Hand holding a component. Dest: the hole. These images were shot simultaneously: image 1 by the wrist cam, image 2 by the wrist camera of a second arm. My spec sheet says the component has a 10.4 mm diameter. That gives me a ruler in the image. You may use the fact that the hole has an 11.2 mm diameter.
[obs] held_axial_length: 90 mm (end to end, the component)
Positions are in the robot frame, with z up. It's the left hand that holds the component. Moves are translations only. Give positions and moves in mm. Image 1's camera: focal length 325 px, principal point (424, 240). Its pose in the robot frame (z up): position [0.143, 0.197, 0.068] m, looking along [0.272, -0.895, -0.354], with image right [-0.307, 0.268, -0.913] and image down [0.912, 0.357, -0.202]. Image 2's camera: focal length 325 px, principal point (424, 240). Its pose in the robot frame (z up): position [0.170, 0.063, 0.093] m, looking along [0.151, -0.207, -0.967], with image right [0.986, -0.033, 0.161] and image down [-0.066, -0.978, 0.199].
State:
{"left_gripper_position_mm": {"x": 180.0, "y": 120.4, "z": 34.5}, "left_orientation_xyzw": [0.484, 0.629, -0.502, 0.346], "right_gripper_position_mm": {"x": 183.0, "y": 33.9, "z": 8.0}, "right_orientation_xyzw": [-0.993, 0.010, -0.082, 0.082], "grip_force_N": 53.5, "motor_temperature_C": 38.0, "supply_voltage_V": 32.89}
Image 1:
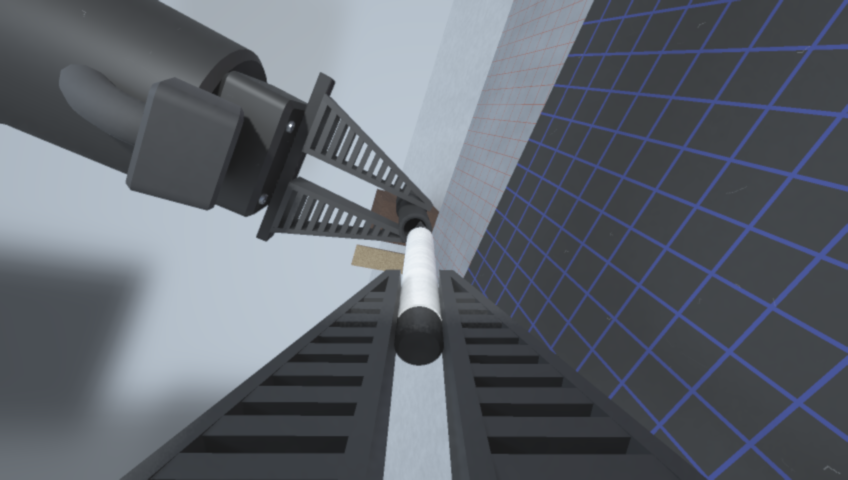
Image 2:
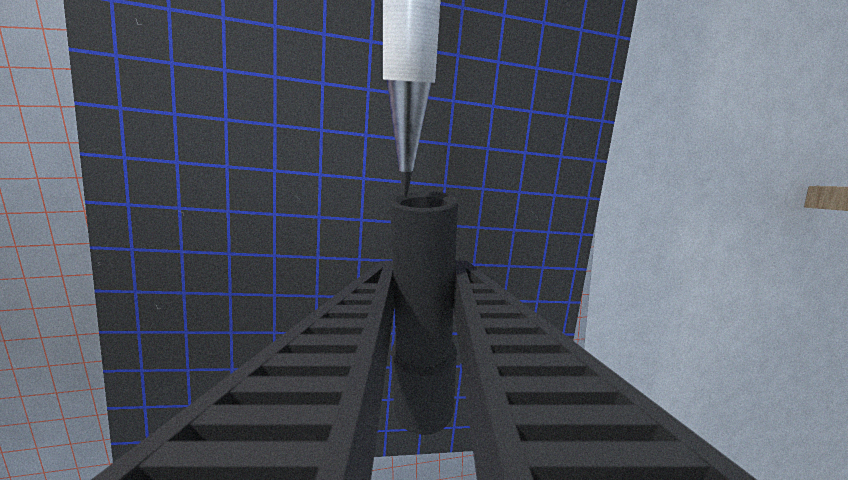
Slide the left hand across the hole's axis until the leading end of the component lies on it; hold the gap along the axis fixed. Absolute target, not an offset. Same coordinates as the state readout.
{"x": 184.3, "y": 120.2, "z": 35.6}
